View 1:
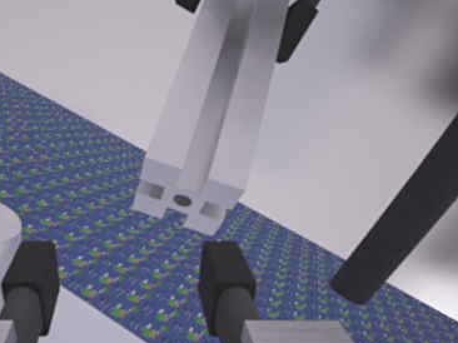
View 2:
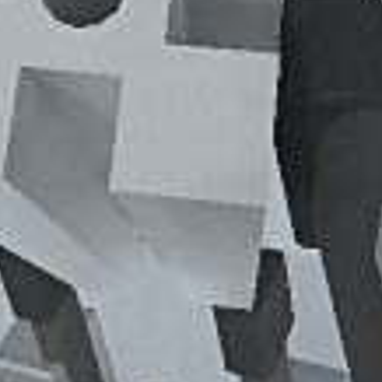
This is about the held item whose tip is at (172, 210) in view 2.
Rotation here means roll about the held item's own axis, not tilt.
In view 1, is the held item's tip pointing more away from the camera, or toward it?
toward
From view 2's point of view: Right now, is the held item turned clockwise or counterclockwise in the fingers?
clockwise
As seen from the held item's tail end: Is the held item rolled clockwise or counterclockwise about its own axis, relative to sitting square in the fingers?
clockwise
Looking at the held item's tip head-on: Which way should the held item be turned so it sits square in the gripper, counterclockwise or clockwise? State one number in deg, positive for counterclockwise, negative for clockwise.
-7
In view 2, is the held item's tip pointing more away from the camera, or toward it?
away
